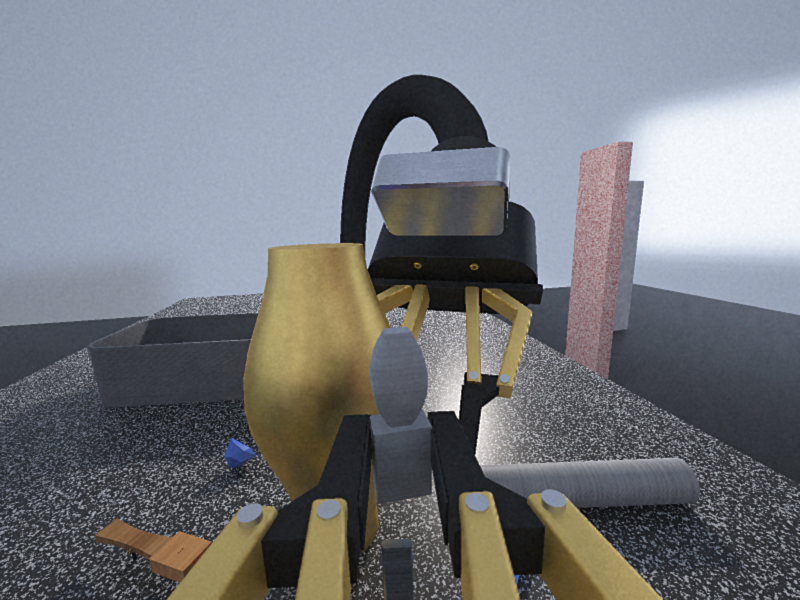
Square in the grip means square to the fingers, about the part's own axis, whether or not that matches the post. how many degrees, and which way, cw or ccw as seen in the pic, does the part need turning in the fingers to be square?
10° cw

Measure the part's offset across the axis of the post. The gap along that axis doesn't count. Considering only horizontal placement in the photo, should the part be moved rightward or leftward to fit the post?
It should be moved leftward.

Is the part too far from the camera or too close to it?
Too far from the camera, by 6.5 mm.

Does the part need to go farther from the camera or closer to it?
Closer to the camera, by 6.5 mm.

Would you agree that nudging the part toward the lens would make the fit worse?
No

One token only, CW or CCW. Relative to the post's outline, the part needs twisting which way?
CW

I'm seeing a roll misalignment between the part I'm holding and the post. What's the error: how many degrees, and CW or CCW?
10° CCW
